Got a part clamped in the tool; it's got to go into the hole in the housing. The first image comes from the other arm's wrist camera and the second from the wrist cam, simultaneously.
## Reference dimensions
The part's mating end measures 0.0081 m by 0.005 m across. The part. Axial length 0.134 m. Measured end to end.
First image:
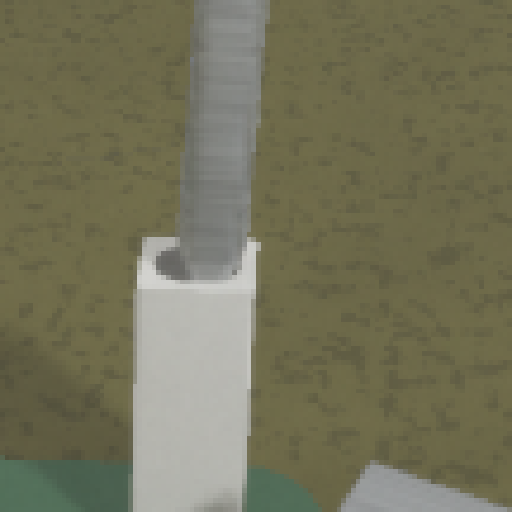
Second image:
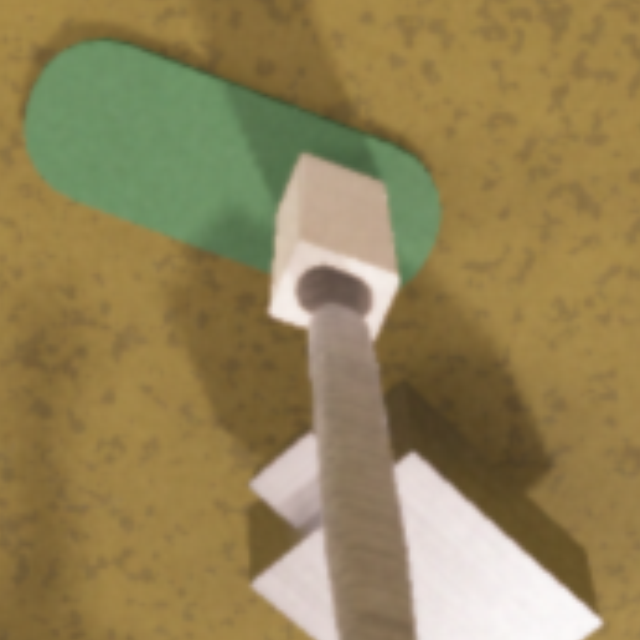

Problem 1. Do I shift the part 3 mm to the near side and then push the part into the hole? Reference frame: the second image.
Yes. It's already straight, so go ahead.
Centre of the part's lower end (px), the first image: [209, 274]
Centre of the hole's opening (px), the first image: [198, 263]
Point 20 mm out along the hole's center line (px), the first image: [204, 114]
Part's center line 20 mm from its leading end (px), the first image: [221, 123]
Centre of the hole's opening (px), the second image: [334, 295]
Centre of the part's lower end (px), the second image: [338, 316]
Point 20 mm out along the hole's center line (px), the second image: [336, 363]
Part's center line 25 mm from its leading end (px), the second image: [349, 408]
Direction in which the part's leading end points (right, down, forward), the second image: [-0.08, -0.27, 0.96]
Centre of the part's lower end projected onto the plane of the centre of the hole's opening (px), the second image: [338, 315]
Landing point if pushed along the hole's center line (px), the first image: [209, 275]
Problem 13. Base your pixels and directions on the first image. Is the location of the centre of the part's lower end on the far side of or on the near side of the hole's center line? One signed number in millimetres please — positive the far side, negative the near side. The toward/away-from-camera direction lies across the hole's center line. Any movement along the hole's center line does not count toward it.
-2
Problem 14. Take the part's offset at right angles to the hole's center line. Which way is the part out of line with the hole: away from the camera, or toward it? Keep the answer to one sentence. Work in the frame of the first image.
It is out of line toward the camera.
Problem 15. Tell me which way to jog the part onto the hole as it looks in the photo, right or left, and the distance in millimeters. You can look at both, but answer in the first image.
Left, 1 millimeter
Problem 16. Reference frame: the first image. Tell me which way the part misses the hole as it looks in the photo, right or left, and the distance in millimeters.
Right, 1 millimeter
